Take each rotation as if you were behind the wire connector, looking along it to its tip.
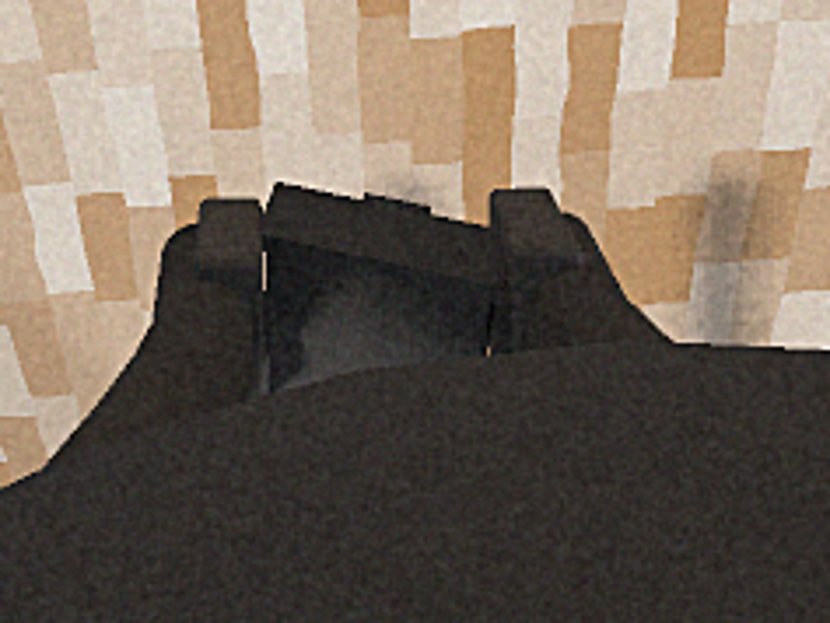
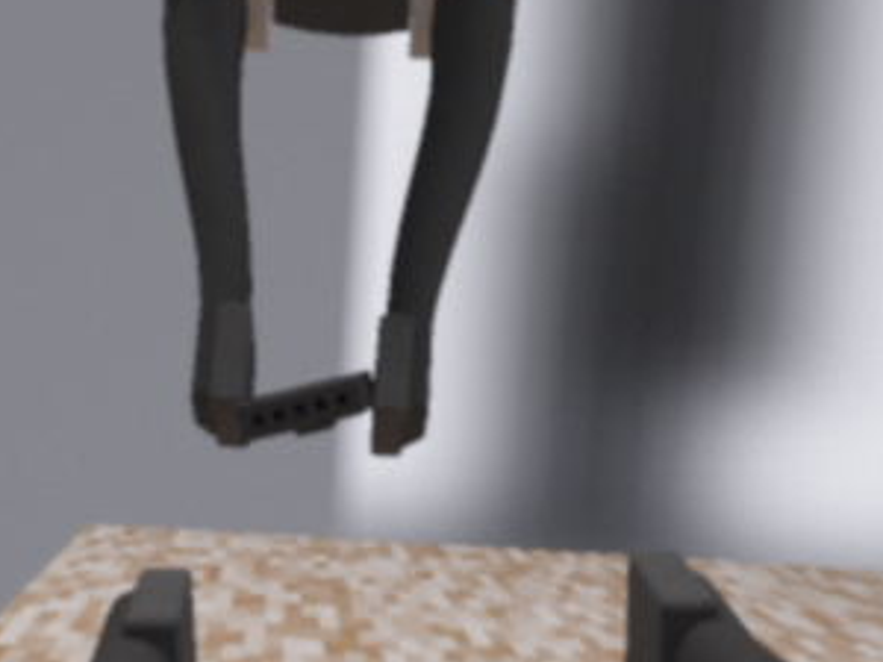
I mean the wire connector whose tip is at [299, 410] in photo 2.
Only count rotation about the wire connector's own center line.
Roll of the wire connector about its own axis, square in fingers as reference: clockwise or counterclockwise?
clockwise
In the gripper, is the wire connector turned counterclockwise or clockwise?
clockwise
